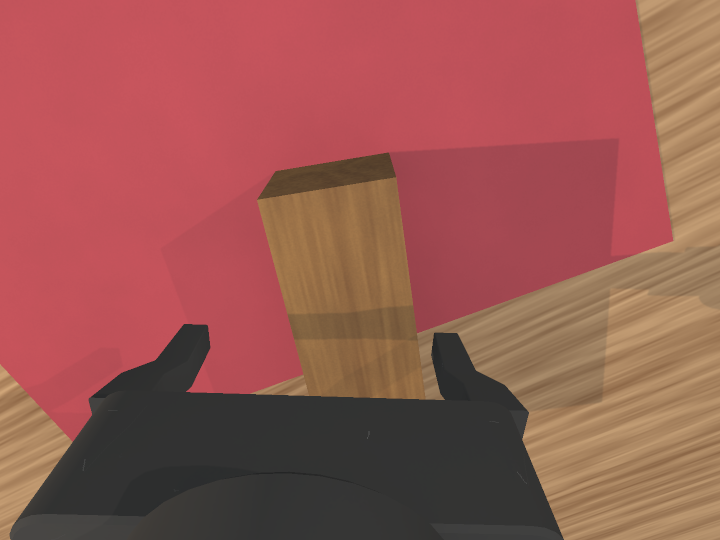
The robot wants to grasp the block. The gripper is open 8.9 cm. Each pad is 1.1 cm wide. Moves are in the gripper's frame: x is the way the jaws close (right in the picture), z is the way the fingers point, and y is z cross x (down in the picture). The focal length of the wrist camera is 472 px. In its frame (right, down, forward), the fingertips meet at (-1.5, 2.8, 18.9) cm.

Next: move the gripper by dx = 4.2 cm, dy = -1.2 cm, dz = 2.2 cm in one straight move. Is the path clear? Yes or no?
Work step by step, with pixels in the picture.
Path of the gripper's tip: (321, 340) to (422, 292)
Height above the table: 4.8 cm to 2.7 cm
After 3.5 cm, a finger hits the block at (285, 302).
Answer: No
